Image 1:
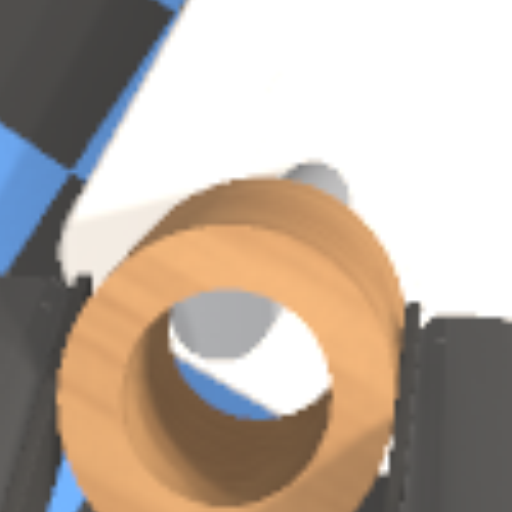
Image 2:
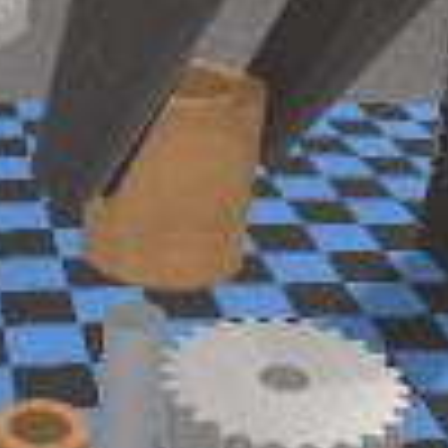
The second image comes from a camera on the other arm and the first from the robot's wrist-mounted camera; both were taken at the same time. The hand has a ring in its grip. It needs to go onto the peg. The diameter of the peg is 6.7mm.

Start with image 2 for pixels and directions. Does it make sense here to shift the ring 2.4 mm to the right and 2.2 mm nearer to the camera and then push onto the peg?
Not yet. That move goes the wrong way. Swing the ring's tail end 2 degrees to the left, pivoting on its leading end. Move the ring 2.4 mm to the left and 2.2 mm nearer to the camera. Then slide it straight on.
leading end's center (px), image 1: [260, 325]
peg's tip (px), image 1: [220, 306]
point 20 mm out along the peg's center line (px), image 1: [173, 360]
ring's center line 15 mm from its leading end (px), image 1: [235, 378]
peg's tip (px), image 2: [135, 314]
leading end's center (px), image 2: [161, 253]
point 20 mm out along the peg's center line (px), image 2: [146, 141]
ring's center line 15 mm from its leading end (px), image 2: [176, 123]
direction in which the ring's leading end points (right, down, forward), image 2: [-0.05, 0.83, 0.56]
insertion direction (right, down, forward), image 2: [-0.01, 0.84, 0.55]
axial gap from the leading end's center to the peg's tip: 6.5 mm
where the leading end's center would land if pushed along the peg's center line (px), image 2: [157, 306]
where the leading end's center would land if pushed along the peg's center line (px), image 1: [272, 309]
